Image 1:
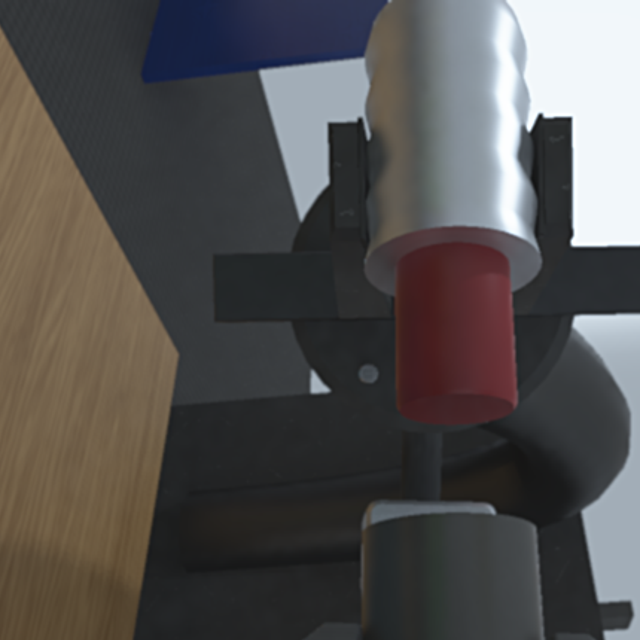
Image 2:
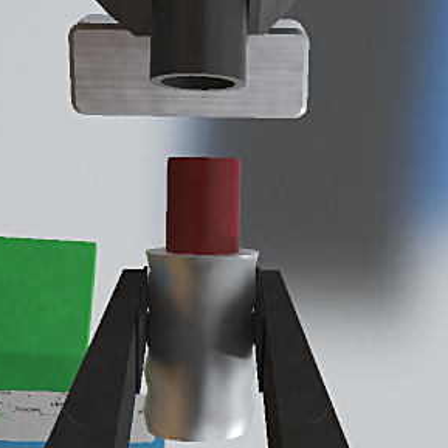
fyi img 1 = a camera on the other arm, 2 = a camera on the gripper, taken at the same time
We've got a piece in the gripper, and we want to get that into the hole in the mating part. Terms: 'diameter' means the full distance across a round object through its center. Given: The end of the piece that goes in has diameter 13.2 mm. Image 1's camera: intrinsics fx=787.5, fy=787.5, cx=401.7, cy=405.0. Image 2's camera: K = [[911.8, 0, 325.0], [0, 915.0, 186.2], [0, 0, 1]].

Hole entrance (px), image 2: (198, 83)
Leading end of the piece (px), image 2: (204, 157)
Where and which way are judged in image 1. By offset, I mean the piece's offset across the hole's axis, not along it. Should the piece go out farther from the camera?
No
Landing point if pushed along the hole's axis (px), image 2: (205, 82)
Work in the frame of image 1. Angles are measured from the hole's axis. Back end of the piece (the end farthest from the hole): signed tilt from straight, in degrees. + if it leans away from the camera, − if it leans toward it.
-5°
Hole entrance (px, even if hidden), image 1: (448, 532)
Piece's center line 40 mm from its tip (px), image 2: (200, 379)
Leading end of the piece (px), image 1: (456, 410)
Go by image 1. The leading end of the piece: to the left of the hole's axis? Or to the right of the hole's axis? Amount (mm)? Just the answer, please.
Right, 1.3 mm
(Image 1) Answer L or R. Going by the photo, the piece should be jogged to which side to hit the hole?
L
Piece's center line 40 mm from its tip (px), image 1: (446, 97)
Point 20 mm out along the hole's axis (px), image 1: (443, 354)
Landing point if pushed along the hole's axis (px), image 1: (461, 534)
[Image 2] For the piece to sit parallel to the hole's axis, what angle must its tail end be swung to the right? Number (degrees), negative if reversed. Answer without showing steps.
0
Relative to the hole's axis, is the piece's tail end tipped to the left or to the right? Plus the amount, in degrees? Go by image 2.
0°
